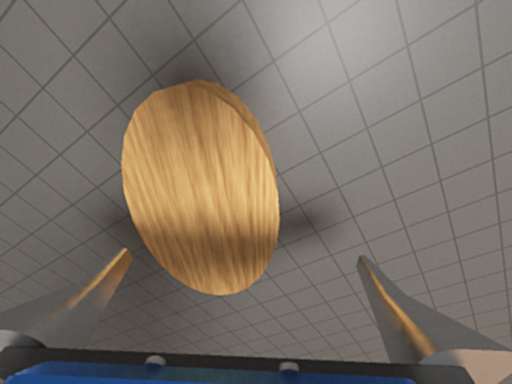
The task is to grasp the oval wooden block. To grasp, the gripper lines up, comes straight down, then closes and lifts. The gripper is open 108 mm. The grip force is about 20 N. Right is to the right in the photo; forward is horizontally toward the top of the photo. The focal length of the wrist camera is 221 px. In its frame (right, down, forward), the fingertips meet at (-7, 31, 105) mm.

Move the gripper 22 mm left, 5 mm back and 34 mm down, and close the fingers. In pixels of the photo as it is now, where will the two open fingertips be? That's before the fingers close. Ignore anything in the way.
(126, 216) and (298, 220)

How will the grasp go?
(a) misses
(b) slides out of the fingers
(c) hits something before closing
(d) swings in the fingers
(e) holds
e

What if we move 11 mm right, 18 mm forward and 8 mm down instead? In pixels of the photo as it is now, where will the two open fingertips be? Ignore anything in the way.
(150, 214) and (385, 219)

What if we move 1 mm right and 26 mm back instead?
(146, 288) and (347, 295)
